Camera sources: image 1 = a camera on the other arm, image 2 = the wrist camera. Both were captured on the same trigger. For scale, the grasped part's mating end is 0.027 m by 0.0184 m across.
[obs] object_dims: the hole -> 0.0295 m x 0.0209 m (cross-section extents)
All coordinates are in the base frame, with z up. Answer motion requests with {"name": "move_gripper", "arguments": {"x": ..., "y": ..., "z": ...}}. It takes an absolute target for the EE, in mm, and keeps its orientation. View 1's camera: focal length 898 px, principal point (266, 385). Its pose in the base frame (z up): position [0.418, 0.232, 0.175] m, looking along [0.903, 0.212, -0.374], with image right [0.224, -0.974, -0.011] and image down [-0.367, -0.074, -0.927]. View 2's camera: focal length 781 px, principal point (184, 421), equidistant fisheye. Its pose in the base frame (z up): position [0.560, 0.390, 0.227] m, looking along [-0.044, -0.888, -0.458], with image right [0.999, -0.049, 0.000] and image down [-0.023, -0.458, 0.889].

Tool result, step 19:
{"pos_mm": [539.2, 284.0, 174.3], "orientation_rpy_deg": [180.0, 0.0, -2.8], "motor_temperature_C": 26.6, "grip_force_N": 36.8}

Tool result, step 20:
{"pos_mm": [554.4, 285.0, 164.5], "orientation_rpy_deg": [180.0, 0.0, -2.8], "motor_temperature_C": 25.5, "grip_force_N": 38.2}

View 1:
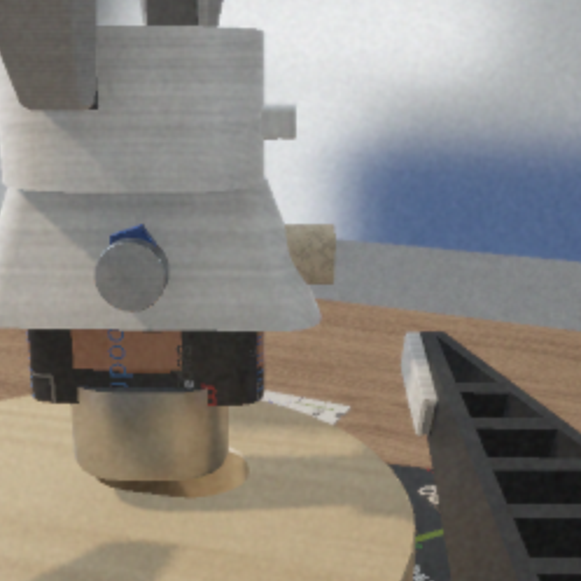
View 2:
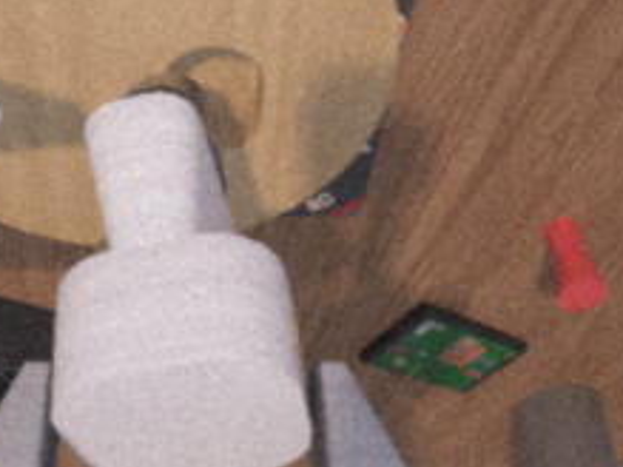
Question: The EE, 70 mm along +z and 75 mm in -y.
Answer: {"name": "move_gripper", "arguments": {"x": 554.4, "y": 210.0, "z": 234.5}}
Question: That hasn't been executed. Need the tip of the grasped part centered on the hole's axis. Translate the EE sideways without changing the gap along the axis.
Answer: {"name": "move_gripper", "arguments": {"x": 562.8, "y": 284.5, "z": 164.5}}
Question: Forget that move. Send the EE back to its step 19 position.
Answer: {"name": "move_gripper", "arguments": {"x": 539.2, "y": 284.0, "z": 174.3}}
